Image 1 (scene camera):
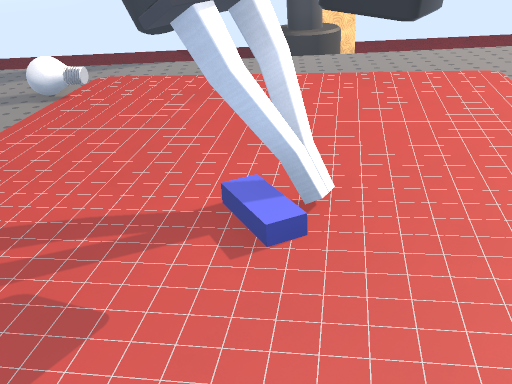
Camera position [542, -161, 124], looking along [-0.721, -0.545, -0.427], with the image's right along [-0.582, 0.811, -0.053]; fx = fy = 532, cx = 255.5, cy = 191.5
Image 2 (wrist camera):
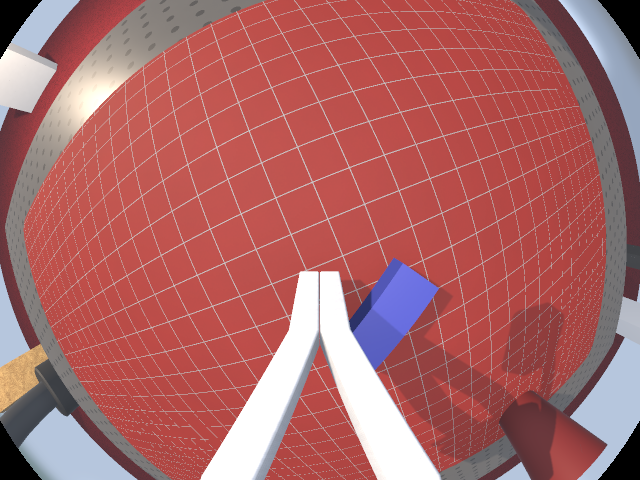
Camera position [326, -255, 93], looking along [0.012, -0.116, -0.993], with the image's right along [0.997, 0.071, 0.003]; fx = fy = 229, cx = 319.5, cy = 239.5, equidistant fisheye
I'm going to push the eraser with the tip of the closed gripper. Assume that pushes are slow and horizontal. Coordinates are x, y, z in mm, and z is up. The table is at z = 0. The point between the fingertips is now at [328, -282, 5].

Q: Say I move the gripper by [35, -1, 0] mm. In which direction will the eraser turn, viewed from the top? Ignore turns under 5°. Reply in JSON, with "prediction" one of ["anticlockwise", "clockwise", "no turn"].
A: {"prediction": "clockwise"}

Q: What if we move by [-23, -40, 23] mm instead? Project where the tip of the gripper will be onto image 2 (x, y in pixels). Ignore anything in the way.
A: [252, 390]
